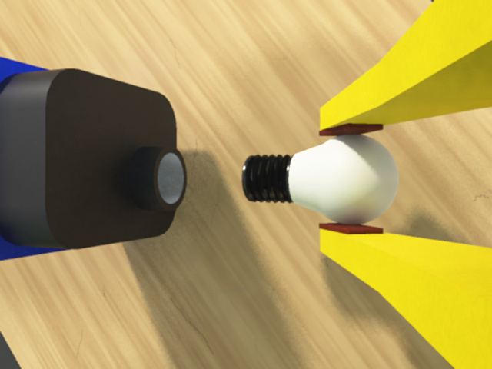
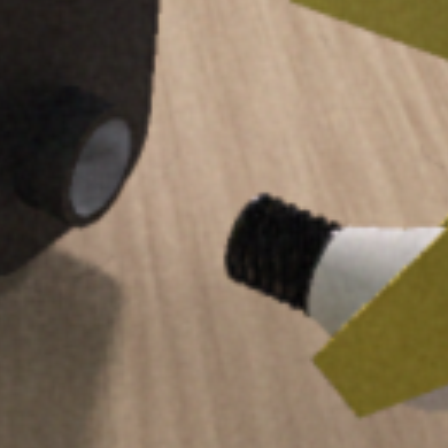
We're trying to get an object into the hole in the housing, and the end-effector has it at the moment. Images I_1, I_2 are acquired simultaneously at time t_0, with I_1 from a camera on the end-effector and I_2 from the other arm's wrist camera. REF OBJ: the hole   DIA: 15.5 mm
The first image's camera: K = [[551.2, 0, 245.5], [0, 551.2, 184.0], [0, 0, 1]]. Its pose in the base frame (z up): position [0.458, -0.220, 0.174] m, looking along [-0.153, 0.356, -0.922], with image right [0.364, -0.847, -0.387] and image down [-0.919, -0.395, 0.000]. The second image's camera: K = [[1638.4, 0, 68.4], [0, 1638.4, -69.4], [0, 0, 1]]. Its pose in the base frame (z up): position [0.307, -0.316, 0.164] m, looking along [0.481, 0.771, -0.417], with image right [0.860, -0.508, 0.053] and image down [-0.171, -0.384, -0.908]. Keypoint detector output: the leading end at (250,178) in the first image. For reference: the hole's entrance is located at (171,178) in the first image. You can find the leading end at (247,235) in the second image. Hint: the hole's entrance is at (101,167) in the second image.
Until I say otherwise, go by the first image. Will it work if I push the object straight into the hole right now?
Yes. It's lined up and straight, so guide it straight in.
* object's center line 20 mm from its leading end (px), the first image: (317,179)
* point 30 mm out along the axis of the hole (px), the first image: (262,178)
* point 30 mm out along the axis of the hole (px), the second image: (272,242)
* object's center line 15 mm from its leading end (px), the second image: (339,276)
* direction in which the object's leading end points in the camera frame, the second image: [-0.80, -0.28, 0.53]
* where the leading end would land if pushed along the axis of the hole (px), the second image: (100,170)
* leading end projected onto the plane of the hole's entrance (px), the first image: (172,178)
